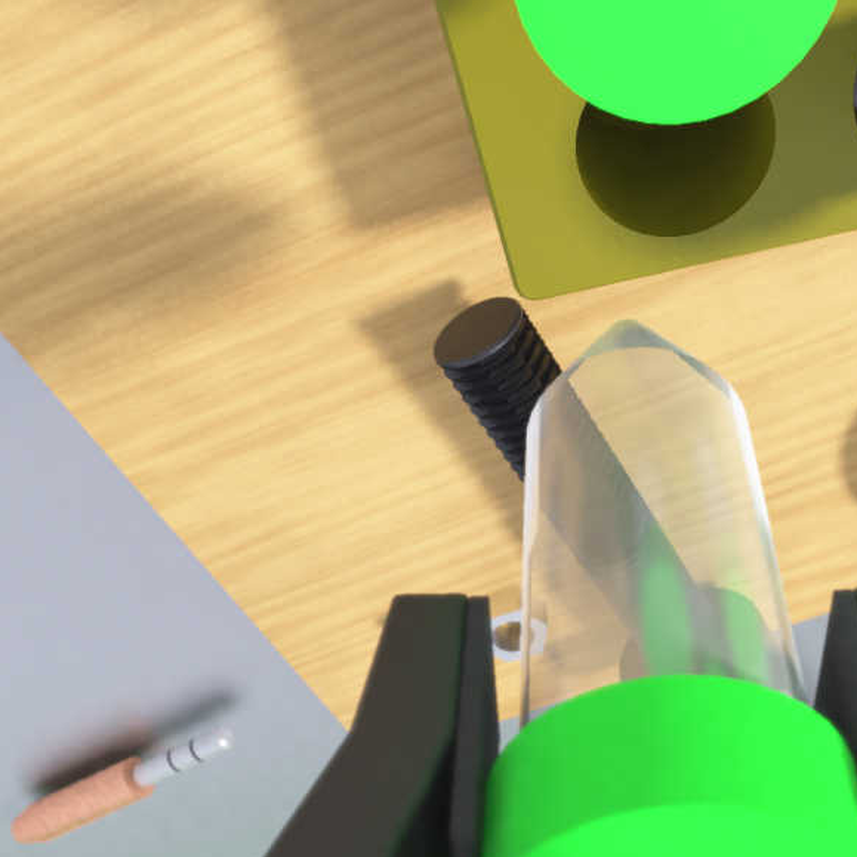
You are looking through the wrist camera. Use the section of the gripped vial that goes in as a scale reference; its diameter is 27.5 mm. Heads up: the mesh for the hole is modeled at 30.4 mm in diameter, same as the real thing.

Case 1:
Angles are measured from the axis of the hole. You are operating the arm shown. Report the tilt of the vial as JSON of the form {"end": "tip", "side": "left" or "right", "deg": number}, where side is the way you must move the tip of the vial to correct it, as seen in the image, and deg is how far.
{"end": "tip", "side": "left", "deg": 3}
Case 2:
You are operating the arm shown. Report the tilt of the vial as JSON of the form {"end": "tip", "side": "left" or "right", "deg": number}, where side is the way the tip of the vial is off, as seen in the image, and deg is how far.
{"end": "tip", "side": "right", "deg": 3}
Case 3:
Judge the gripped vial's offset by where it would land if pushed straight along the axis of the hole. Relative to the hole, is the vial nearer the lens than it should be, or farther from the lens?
Farther
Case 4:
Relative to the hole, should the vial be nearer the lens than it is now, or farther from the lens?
Nearer
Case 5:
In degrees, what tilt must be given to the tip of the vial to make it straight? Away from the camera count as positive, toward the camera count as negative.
-2°
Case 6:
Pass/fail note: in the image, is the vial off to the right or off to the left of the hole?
Off to the left
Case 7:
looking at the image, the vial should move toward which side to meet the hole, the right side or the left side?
the right side
